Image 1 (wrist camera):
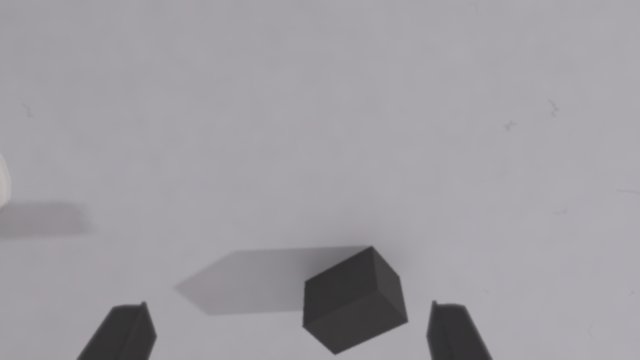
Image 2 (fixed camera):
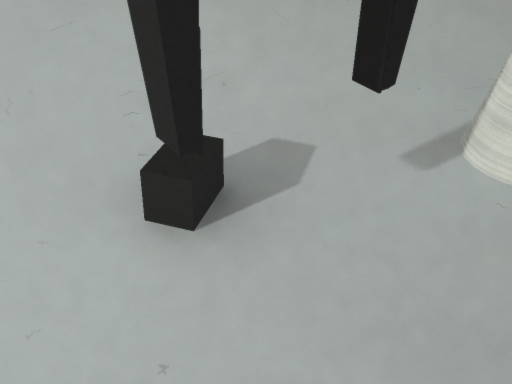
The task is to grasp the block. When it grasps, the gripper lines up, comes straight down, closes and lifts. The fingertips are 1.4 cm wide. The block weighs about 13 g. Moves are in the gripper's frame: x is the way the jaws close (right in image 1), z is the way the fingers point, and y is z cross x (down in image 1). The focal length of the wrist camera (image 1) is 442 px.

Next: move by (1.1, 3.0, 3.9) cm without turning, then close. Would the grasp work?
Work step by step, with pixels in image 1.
Open fingertips: (233, 289) and (429, 288)
Their height above the table: 1.0 cm
Way in: clear.
The fingers overlap it by 1.3 cm from their tips.
Width at the pads: 3.7 cm
Once gripped, the pads press on it head-on.
Weight: about 13 g
Center of mass: (353, 300), 0.4 cm horizontally from the middle of where it's gripped
The pads can hold that.
Answer: Yes.

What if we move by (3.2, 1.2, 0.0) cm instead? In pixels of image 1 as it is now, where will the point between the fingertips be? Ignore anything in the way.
(407, 347)

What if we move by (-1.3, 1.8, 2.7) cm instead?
(258, 290)
